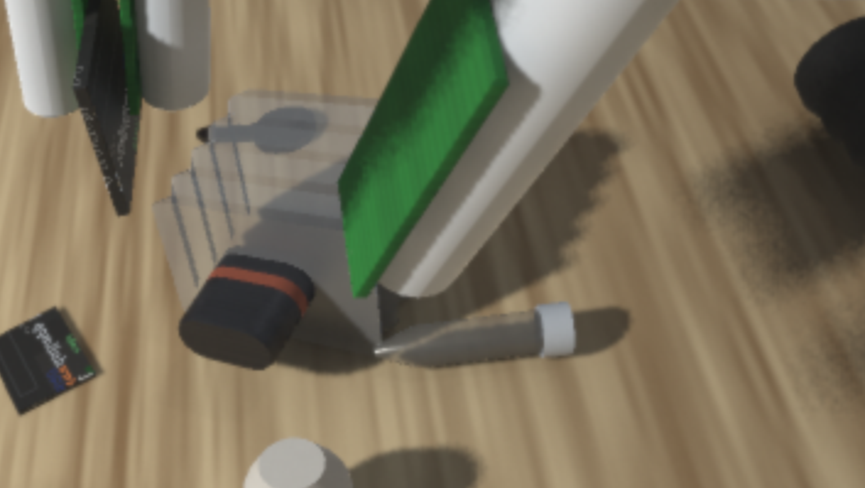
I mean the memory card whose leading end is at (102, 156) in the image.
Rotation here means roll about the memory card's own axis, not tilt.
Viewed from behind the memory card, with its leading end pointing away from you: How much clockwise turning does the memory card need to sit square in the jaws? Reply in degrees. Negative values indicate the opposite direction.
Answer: -10
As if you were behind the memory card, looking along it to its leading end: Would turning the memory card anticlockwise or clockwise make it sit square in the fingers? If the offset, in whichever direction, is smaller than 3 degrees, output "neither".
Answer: Anticlockwise
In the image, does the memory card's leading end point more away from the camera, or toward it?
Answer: Toward
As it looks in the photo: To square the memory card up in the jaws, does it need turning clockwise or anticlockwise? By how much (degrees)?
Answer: Clockwise, 10 degrees
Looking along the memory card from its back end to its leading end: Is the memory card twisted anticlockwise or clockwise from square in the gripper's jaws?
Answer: Clockwise
